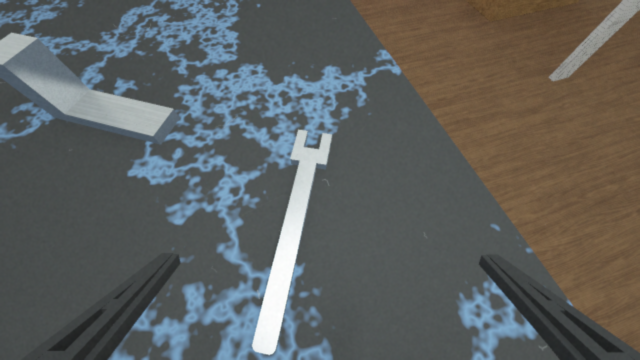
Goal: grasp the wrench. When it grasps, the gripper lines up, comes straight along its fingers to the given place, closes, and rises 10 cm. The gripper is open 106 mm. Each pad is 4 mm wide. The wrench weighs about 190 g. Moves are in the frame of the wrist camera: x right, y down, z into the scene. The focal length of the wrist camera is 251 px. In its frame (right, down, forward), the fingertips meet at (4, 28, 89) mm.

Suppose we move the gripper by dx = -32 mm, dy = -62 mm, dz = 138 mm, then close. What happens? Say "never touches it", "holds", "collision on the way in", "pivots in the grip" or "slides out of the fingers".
holds

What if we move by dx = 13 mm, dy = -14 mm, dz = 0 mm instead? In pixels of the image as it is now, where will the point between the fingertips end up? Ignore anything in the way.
(365, 220)

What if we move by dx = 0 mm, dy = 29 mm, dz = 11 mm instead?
(328, 322)
